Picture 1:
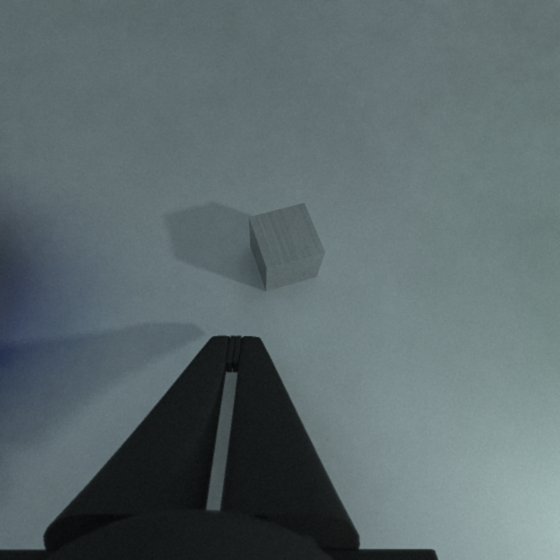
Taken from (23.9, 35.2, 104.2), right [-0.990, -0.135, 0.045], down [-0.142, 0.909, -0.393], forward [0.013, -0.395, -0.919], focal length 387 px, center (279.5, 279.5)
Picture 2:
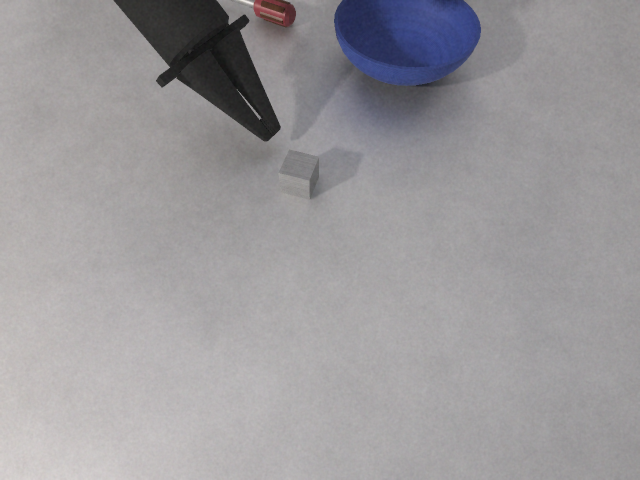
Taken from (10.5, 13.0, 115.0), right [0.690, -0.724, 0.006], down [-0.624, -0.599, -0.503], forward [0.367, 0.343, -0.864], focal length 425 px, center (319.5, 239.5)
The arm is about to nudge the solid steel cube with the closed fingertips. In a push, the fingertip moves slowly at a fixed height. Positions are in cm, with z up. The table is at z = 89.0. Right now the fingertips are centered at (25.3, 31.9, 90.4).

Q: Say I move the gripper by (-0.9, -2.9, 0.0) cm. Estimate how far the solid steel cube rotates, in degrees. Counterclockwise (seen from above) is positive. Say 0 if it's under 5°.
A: 0
